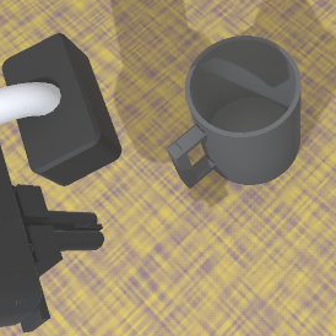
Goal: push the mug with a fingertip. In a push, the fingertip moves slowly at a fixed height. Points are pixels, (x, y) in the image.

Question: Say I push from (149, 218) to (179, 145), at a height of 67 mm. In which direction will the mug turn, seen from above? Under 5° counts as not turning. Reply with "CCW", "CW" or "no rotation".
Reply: CW
